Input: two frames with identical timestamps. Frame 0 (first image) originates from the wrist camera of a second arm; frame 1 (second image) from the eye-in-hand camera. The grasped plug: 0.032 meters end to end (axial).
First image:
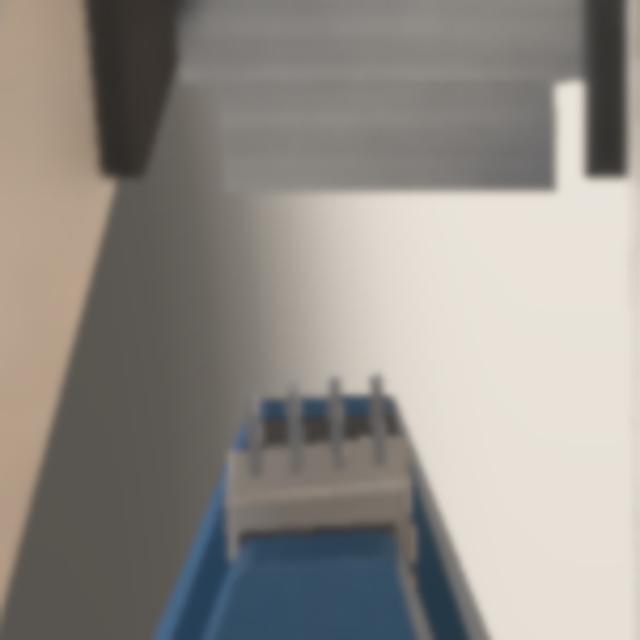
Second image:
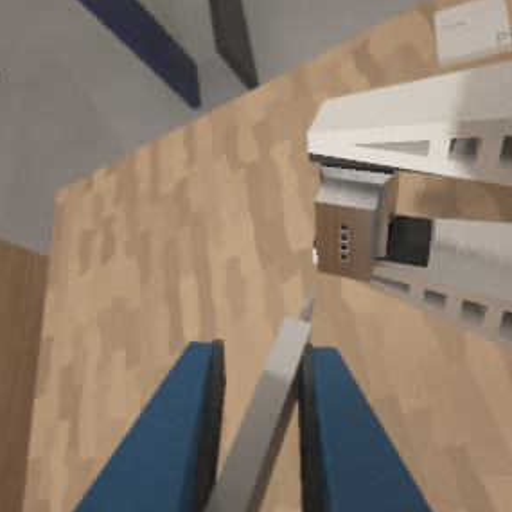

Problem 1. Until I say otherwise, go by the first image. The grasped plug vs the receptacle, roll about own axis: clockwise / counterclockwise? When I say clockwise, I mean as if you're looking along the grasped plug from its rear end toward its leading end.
clockwise
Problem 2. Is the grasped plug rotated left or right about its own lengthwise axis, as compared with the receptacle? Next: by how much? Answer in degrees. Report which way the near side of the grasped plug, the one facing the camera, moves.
right, 6°
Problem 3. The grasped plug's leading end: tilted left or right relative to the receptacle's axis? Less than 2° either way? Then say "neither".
neither
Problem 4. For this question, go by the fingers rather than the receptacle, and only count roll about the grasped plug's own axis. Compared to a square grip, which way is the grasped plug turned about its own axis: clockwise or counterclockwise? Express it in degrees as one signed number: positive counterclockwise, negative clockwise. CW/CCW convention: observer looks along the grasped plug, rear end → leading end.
+1
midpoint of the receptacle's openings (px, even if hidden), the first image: (400, 120)
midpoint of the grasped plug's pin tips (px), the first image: (313, 385)
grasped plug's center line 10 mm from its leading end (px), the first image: (320, 505)
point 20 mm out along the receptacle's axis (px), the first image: (411, 382)
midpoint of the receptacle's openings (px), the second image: (343, 243)
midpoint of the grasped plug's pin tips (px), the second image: (311, 305)
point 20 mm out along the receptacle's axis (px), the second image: (313, 329)
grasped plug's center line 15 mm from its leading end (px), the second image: (276, 398)
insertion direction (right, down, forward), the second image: [0.37, -0.59, 0.71]
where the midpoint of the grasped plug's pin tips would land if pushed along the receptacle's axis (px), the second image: (343, 219)
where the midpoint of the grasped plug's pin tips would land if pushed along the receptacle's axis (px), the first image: (296, 121)
